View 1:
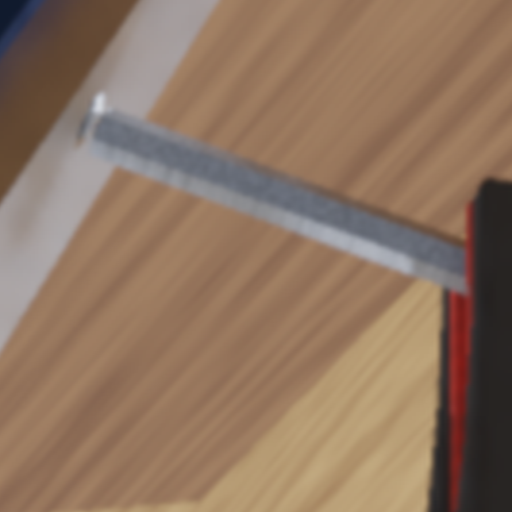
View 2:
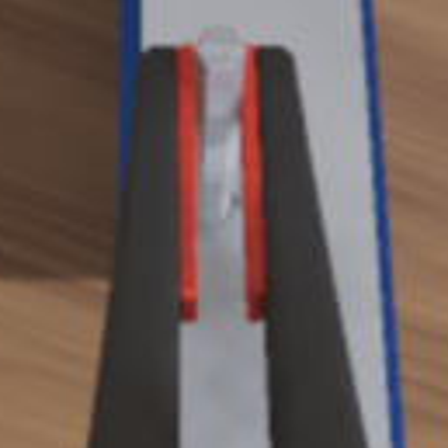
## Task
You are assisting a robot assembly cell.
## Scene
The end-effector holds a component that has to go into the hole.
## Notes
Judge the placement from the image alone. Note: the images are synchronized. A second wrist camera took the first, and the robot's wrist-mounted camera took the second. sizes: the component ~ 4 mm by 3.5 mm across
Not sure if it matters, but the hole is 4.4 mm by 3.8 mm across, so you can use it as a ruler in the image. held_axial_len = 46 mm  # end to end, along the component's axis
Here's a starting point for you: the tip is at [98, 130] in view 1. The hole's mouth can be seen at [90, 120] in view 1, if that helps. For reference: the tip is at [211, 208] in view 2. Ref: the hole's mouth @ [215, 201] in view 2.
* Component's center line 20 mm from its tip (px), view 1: [337, 219]
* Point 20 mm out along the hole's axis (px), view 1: [321, 220]
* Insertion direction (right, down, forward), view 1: [-0.92, -0.39, 0.03]
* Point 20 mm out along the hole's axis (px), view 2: [226, 149]
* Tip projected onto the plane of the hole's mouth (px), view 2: [210, 211]
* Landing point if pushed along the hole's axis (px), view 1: [85, 124]
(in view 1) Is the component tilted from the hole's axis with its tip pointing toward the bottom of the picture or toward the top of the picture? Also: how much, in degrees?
3 degrees down
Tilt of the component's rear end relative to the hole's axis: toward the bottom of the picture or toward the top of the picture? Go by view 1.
Up
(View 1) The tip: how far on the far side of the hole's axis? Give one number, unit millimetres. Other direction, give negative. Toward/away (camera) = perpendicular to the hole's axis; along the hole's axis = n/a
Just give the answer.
-1
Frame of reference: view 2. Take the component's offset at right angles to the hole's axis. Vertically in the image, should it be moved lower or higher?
Higher
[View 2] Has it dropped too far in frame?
Yes
